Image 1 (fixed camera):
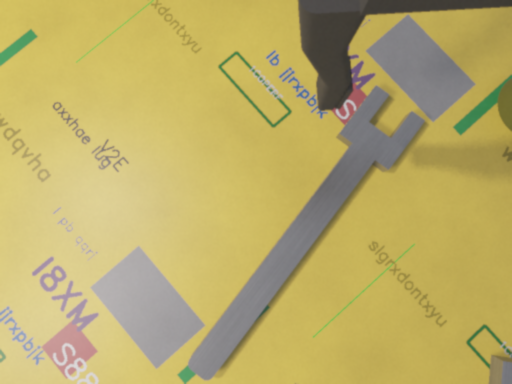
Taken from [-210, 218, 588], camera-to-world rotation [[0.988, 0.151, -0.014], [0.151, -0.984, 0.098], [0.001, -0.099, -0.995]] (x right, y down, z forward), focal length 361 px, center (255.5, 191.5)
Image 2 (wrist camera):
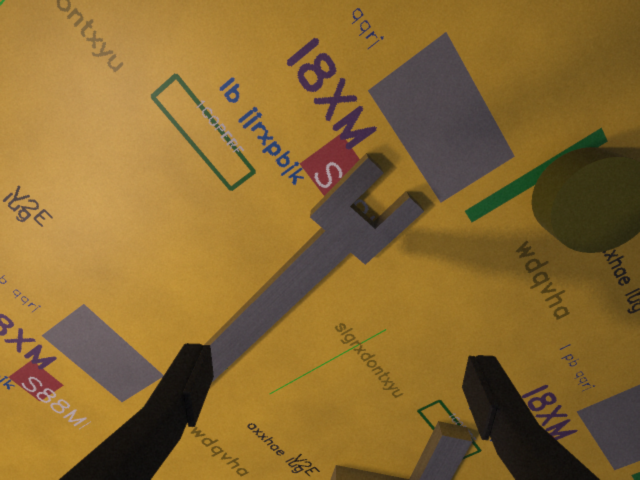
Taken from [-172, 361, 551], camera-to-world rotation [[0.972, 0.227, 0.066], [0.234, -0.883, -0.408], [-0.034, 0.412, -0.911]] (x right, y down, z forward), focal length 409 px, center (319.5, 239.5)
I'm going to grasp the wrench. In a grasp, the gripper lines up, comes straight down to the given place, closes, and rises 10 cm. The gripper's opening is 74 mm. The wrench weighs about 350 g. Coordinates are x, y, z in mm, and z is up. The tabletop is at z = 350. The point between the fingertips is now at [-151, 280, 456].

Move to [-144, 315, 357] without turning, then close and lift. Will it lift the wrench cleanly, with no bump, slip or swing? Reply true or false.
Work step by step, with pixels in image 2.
Open fingertips: [292, 169] and [446, 174]
Their height above the table: 7 mm
Way in: clear.
The fingers overlap it by 3 mm from their tips.
Width at the pads: 18 mm
Once gripped, the pads press on it about 15° from head-on.
Weight: about 350 g
Center of mass: [270, 303], 91 mm horizontally from the middle of where it's gripped
That's more twist than the pads can resist.
Answer: false

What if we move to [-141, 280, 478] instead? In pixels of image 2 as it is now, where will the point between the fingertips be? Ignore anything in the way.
[373, 433]

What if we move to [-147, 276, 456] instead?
[346, 379]
